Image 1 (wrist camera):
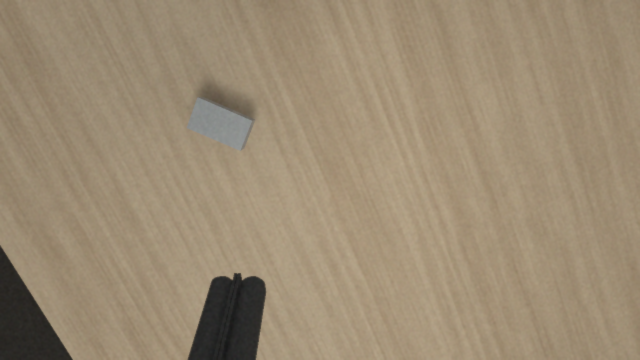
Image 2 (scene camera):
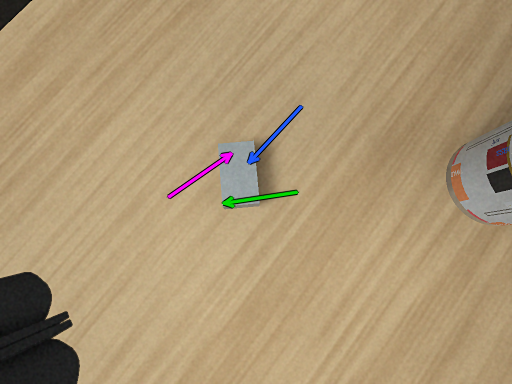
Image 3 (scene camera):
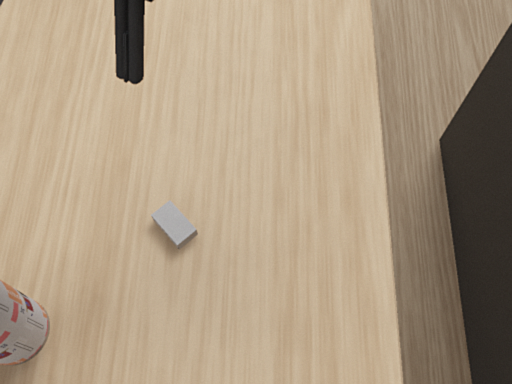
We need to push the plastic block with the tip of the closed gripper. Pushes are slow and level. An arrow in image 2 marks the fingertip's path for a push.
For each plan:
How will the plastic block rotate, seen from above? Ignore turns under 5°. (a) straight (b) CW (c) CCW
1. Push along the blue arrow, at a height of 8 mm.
c
